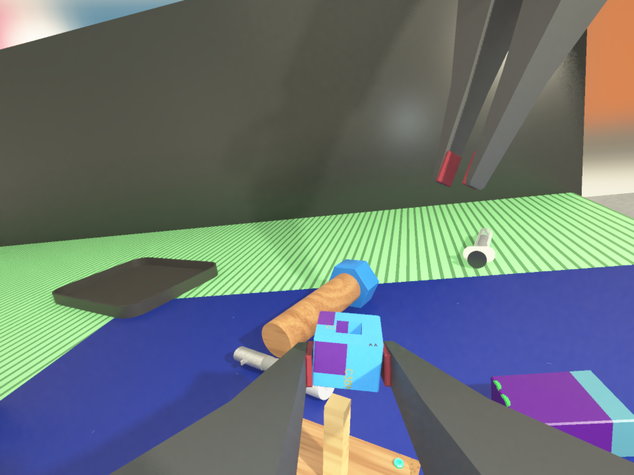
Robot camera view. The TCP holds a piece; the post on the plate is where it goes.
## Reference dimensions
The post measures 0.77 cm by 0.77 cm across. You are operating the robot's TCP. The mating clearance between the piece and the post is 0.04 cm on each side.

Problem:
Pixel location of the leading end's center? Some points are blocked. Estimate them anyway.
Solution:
[345, 369]

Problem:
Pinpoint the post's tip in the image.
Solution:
[337, 402]

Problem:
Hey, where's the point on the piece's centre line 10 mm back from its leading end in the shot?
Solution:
[347, 344]

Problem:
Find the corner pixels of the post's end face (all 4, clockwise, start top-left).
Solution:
[332, 393], [351, 399], [343, 413], [324, 406]

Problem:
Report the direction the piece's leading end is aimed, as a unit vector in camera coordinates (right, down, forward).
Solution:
[-0.04, 0.97, 0.25]

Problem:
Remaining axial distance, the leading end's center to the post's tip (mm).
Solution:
18.4 mm

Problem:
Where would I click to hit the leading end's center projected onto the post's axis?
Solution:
[339, 361]

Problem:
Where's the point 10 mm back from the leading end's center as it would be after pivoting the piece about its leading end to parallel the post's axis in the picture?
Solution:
[346, 345]

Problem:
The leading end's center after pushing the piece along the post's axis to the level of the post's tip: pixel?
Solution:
[344, 412]

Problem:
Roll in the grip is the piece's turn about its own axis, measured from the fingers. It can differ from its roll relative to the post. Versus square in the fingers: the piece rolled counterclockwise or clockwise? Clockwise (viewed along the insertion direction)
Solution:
clockwise

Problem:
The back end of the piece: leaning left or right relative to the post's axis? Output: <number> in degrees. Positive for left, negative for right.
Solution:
-2

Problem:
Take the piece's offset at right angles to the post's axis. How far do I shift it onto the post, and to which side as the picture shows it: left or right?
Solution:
2.5 mm to the left

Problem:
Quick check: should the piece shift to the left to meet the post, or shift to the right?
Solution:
It should shift to the left.

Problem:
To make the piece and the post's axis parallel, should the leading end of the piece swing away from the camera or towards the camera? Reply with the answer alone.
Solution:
away

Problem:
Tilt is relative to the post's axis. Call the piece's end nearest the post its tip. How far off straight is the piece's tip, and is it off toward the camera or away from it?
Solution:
5°, toward the camera

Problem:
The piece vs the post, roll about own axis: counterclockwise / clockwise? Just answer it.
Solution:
counterclockwise

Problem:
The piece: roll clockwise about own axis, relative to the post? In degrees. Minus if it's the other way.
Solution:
-19

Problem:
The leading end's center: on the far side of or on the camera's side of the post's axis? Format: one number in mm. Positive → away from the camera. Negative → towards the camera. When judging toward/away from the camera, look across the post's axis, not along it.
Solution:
-4.5

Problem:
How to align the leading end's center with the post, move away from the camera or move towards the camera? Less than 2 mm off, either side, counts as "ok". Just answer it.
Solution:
away
